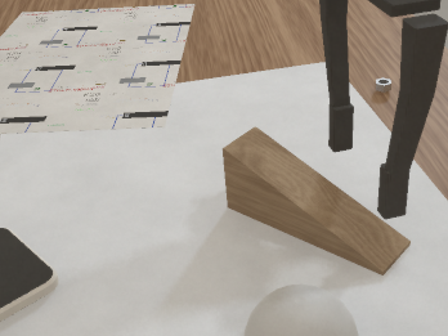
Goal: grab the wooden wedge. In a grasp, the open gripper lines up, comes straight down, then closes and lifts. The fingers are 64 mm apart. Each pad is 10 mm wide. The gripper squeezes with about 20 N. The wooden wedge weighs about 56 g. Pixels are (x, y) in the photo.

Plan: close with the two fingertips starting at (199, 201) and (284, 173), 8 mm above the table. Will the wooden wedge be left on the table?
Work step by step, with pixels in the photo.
Way in: clear.
The fingers overlap it by 38 mm from their tips.
They meet a corner or a slope.
That's too steep for friction to hold.
Answer: Yes.
